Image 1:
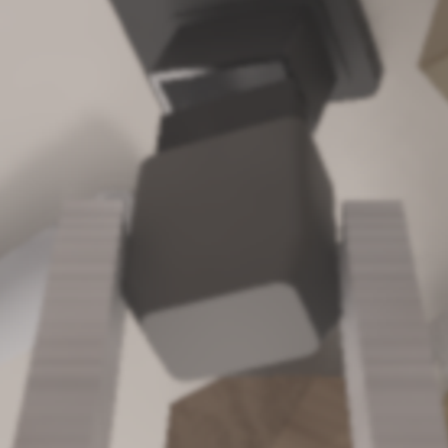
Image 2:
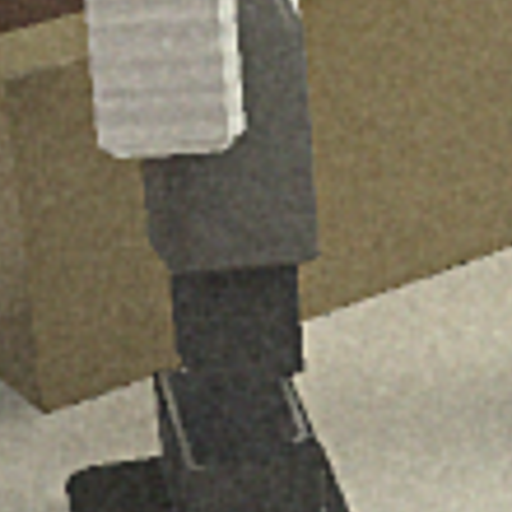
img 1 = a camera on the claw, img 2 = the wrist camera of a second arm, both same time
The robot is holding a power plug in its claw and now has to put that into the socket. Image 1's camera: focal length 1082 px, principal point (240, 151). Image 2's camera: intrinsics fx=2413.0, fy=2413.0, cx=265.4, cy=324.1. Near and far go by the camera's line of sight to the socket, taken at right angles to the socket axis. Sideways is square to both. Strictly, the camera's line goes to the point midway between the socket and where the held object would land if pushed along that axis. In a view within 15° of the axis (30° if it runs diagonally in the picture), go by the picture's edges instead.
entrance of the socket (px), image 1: (231, 103)
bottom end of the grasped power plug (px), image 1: (239, 126)
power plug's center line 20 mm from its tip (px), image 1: (236, 202)
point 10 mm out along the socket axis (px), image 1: (212, 139)
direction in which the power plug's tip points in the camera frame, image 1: [0.03, -0.60, 0.80]
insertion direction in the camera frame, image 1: [0.29, -0.62, 0.72]
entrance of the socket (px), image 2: (234, 411)
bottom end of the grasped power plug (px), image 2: (240, 365)
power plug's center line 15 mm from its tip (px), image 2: (231, 245)
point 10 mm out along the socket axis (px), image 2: (228, 339)
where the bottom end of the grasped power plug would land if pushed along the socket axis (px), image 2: (243, 399)
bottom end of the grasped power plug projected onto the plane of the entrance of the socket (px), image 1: (247, 109)
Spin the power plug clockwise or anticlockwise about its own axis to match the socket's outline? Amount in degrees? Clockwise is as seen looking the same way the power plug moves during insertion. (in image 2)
anticlockwise, 0.5 degrees
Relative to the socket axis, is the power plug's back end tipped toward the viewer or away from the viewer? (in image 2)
away
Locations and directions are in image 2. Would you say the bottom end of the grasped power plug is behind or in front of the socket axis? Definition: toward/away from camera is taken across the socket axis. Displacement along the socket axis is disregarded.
behind
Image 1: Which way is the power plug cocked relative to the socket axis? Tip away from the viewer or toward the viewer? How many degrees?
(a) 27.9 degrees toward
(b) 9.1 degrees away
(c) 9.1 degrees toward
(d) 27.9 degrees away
b
